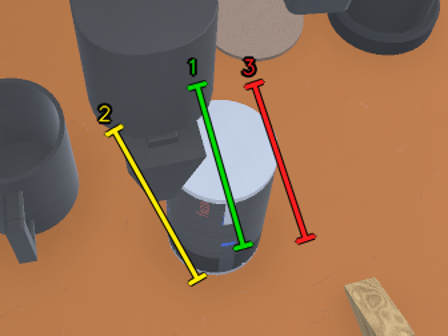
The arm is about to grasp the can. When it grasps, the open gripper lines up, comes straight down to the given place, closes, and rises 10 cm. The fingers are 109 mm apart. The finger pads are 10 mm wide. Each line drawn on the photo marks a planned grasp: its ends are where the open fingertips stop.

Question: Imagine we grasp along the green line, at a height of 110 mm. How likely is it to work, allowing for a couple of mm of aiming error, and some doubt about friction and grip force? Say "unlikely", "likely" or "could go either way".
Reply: likely
